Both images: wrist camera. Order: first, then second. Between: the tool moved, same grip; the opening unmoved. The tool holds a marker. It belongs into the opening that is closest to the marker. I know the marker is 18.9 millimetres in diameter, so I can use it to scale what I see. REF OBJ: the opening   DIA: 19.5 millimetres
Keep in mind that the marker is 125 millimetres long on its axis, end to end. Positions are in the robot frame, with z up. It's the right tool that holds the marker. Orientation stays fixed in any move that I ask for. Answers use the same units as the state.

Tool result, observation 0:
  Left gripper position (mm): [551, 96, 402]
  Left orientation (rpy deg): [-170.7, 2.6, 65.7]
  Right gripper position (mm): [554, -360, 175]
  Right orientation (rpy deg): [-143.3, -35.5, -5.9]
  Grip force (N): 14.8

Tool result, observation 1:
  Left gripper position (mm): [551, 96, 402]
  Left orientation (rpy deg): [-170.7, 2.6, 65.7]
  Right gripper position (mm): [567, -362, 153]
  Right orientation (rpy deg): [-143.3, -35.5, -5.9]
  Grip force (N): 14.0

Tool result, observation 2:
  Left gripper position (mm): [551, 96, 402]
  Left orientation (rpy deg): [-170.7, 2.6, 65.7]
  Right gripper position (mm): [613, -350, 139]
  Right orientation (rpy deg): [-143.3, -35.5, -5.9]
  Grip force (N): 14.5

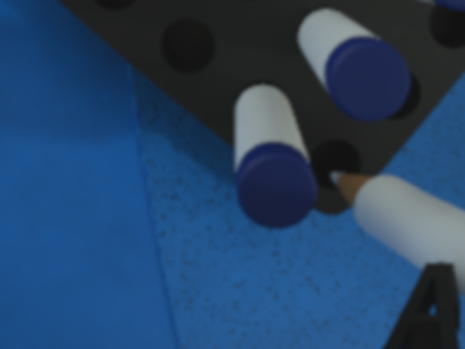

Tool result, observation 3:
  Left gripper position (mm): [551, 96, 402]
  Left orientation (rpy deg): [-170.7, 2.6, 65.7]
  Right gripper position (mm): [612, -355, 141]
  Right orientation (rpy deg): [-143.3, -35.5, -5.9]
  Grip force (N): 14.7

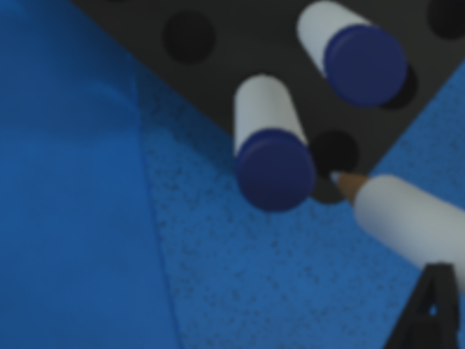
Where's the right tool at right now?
[612, -355, 141]
